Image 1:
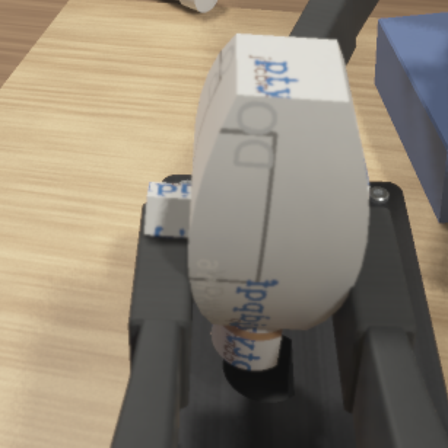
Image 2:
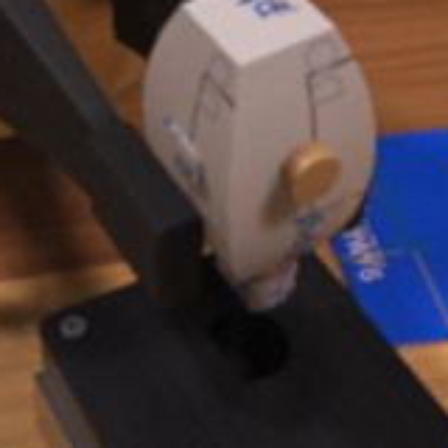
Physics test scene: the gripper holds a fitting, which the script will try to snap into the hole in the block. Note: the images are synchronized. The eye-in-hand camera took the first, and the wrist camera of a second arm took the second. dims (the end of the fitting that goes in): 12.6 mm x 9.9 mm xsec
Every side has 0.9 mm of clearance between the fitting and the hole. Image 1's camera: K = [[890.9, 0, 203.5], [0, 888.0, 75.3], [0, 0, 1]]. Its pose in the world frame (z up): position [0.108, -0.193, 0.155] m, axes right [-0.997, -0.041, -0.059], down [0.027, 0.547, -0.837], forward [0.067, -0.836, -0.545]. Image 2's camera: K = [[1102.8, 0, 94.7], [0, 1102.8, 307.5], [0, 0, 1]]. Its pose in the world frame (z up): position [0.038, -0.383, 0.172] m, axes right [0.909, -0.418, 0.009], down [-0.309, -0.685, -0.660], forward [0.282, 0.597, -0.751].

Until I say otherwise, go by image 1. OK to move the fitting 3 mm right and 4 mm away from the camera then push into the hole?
No. Tilt the fitting's rear end 3 degrees left, pivoting on its tip. Then make that move, and push it straight in.
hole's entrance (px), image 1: (266, 365)
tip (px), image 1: (251, 338)
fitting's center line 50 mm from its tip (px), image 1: (289, 69)
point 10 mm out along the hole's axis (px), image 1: (269, 324)
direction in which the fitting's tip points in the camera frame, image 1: [-0.06, 0.83, 0.55]
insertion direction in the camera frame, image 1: [-0.01, 0.84, 0.55]
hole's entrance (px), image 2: (246, 345)
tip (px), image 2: (253, 280)
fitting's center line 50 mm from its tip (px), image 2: (256, 19)
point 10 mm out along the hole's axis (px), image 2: (249, 305)
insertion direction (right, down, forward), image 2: [0.06, 0.64, 0.77]
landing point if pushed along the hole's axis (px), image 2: (250, 323)
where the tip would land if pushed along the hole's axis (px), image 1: (248, 383)
